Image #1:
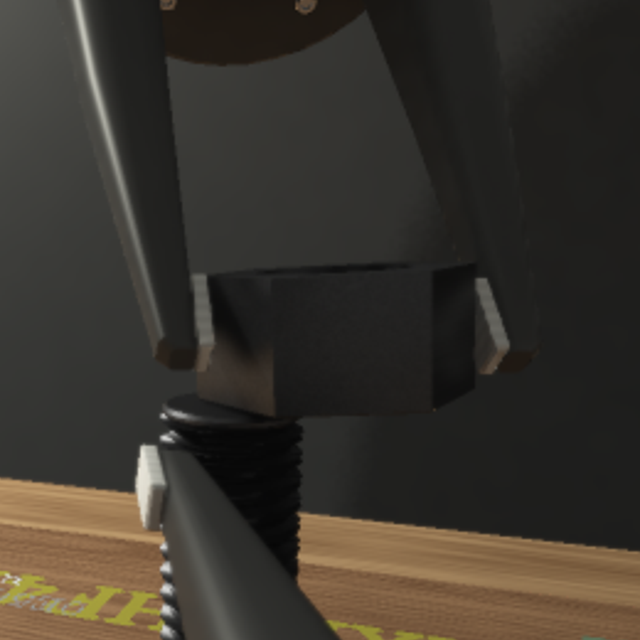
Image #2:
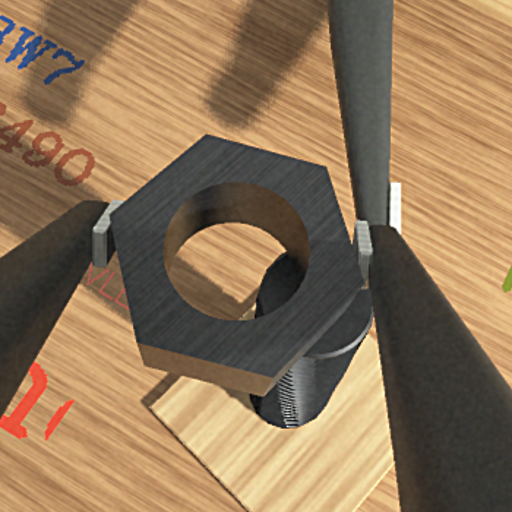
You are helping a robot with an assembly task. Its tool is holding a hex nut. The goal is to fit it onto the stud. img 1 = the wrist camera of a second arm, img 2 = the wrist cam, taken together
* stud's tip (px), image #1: (232, 403)
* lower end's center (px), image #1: (334, 394)
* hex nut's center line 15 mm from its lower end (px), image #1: (332, 303)
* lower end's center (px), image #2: (232, 282)
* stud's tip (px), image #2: (317, 298)
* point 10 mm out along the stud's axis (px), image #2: (323, 281)
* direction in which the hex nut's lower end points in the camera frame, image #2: [-0.15, 0.40, 0.91]
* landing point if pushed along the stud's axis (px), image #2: (232, 285)
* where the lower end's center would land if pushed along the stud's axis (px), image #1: (333, 403)
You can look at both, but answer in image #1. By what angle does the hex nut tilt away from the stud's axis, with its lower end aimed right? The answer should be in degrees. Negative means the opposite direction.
+3
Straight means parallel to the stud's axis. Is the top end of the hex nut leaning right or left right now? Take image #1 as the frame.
Left
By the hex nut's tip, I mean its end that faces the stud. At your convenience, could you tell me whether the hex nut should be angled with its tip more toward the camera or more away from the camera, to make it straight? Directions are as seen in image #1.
Away
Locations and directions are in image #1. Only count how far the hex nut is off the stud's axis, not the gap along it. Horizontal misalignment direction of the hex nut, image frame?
right
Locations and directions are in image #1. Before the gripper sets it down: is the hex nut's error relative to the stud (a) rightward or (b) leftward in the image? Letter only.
a
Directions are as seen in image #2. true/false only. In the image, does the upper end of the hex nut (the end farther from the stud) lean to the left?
false
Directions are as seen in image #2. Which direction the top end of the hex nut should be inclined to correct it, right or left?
It should be inclined to the left.
